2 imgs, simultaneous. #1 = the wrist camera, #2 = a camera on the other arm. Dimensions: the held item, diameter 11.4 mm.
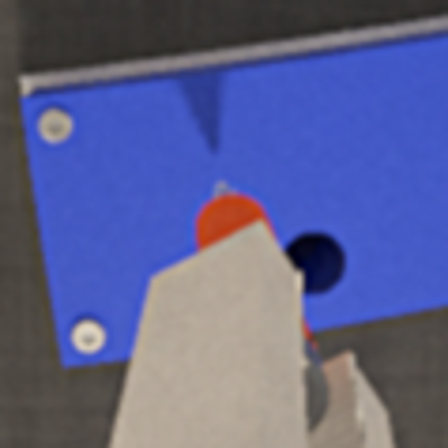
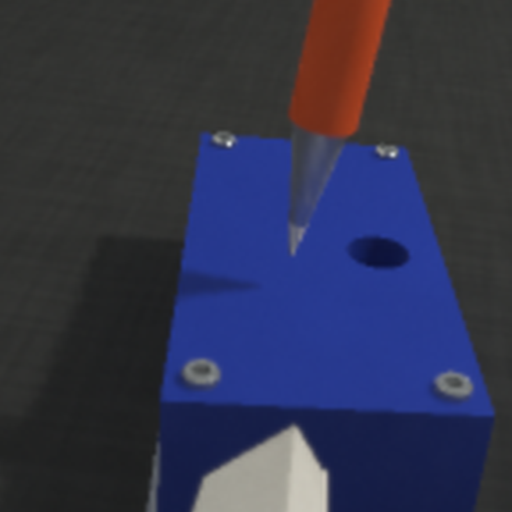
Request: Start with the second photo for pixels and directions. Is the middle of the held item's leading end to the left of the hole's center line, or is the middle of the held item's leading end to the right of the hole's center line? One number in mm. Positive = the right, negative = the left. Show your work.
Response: Leading end at (290, 253), hole at (378, 252)
Gap along the axis ≈ 7.1 mm
Pushed straight in, it lands at (287, 287)
Its miss has a component of 86.1 px to the left
Scale that way ≈ 5.34 px/mm
Offset = 86.1 / 5.34 = 16.1 mm
So: -16.1
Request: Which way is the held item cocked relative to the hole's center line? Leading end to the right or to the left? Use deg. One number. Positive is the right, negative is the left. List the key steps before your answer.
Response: Leading end at (290, 253)
30 mm back along its center line: (327, 99)
If it were straight, that would be at (306, 94)
The difference has a component of 22.0 px to the right
At about 6.13 px/mm, that's 22.0 / 6.13 = 3.6 mm
Its tail end leans asin(3.6 / 30) = 7° that way, so its leading end points to the left
So: -7
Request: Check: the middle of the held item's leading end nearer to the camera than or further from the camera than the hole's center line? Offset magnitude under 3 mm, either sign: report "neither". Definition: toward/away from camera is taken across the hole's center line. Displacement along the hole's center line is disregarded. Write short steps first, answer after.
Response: The second photo: leading end at (290, 253), hole at (378, 252)
The first photo: leading end at (221, 185), hole at (313, 263)
Let g be the gap along the axis, d the offset away from the second photo's camera, and s the offset to the right in the second photo
s ≈ -16.1 mm
In the second photo it looks -2.5 mm out along the axis: 0.87 g + 0.49 d + 0.02 s = -2.5
In the first photo it looks -4.2 mm across the axis (right is positive): 0.8 d - 0.6 s = -4.2
Solving: g = 7.3 mm, d = -17.3 mm
So: nearer
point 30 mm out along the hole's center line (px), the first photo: (343, 301)
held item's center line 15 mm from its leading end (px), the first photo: (227, 209)
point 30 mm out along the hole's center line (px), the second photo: (398, 109)
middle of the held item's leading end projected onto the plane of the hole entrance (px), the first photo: (218, 179)
